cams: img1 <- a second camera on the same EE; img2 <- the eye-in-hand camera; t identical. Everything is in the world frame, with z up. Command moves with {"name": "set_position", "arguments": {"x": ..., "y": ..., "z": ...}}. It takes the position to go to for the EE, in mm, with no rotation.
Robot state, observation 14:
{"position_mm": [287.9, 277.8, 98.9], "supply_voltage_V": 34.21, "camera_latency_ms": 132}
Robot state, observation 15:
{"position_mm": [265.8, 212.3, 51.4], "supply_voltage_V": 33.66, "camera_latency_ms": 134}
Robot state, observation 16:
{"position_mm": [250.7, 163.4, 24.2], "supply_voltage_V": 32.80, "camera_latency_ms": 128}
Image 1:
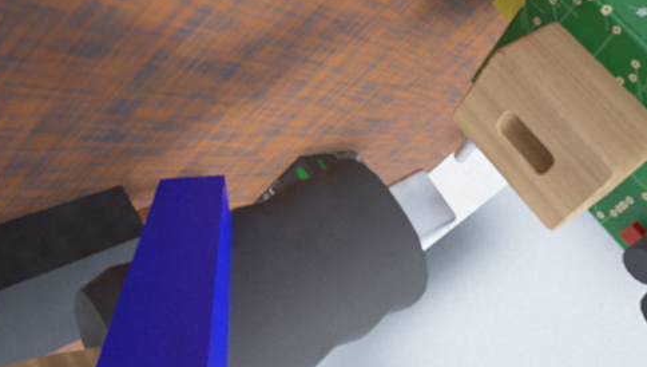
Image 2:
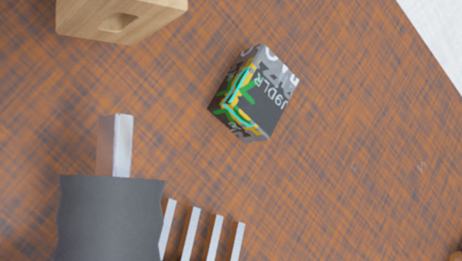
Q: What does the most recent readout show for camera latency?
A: 128 ms

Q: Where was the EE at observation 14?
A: [287.9, 277.8, 98.9]

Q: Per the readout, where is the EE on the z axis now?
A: 24.2 mm

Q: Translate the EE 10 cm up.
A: {"name": "set_position", "arguments": {"x": 250.7, "y": 163.4, "z": 124.2}}
